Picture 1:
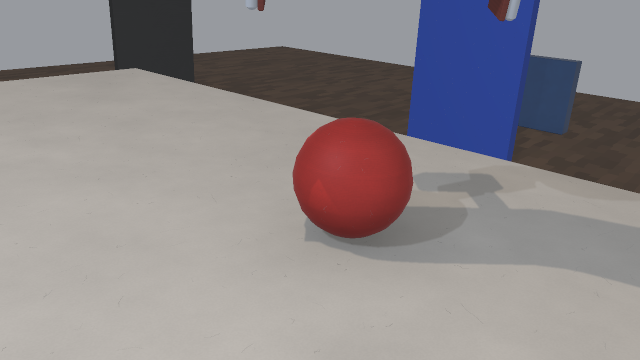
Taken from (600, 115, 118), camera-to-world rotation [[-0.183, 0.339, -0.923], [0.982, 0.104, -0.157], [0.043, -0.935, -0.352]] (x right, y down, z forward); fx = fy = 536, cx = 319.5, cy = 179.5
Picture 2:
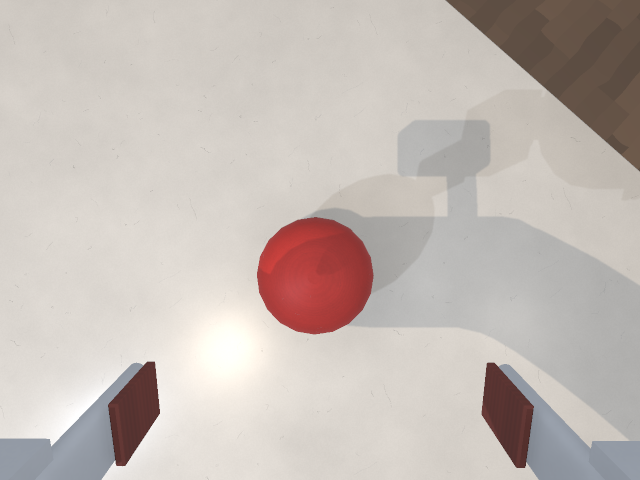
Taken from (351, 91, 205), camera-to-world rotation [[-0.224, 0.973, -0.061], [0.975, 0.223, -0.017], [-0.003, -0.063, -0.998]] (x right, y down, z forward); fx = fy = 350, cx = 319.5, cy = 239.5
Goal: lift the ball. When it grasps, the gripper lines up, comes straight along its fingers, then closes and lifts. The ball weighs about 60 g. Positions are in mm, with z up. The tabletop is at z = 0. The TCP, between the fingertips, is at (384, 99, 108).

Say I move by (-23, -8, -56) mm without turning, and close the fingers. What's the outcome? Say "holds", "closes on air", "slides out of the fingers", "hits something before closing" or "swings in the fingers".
slides out of the fingers

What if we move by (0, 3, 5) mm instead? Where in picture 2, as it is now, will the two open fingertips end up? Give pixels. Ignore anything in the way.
(159, 397) and (503, 398)

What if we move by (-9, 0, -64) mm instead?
(228, 318) and (422, 319)

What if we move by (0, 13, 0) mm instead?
(206, 398) and (532, 399)

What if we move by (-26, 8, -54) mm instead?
(250, 285) and (455, 286)

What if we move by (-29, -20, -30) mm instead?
(164, 264) and (406, 265)

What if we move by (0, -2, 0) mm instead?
(151, 385) and (476, 386)

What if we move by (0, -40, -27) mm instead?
(85, 333) and (336, 334)

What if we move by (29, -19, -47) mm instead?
(148, 407) and (368, 408)
